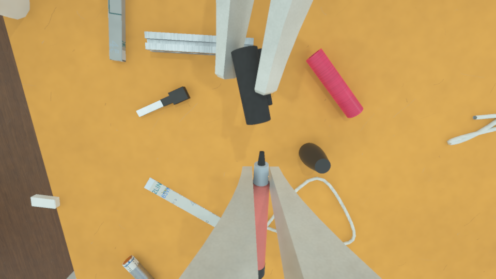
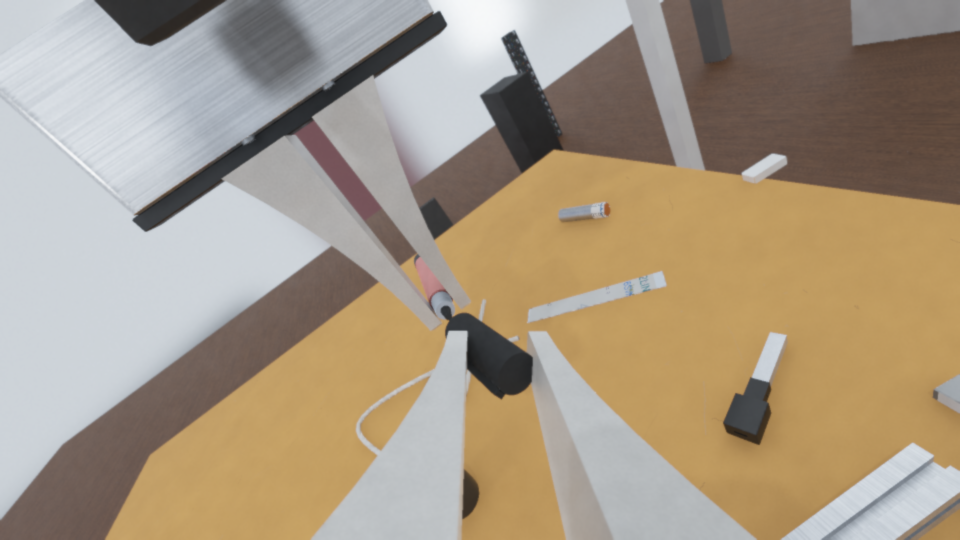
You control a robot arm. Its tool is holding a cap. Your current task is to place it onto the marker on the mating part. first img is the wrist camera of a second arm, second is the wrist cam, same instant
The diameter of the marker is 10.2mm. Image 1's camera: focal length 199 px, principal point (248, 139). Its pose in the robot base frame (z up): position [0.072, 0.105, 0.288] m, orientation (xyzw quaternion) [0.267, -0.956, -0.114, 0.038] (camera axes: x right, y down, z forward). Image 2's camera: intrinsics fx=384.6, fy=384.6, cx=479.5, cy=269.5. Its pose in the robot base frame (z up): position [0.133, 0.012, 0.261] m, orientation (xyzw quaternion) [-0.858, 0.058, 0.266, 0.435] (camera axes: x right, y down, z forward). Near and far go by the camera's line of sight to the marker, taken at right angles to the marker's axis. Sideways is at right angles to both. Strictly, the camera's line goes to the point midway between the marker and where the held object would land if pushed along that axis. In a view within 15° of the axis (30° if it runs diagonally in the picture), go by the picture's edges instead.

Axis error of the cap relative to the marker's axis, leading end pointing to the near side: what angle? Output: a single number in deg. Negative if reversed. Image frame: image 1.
8
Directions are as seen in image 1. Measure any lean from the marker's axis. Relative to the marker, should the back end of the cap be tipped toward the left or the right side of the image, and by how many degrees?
Toward the right side, 13 degrees
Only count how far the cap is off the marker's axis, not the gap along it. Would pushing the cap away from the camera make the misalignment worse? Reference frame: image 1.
No
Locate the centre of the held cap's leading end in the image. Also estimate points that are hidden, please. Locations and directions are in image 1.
(258, 121)
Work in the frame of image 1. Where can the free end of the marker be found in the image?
(261, 151)
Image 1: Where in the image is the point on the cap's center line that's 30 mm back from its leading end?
(247, 68)
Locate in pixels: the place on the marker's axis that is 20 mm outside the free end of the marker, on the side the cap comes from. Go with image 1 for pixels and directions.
(263, 120)
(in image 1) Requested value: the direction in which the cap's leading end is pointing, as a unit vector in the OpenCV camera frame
[0.21, 0.95, 0.23]
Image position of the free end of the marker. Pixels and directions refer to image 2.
(448, 317)
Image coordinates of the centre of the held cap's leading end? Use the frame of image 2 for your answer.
(461, 329)
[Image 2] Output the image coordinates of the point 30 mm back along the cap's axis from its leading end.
(501, 361)
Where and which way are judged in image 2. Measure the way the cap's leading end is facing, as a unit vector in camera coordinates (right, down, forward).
[-0.49, -0.23, 0.84]
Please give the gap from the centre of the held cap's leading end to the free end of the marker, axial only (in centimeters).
1.95 cm
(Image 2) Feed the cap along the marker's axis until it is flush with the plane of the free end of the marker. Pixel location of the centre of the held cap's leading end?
(452, 312)
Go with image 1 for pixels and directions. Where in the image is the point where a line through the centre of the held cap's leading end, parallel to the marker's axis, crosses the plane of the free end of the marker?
(257, 152)
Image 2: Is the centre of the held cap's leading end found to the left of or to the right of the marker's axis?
right
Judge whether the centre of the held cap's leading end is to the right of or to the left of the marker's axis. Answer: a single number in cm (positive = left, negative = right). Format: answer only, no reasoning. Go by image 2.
-0.24
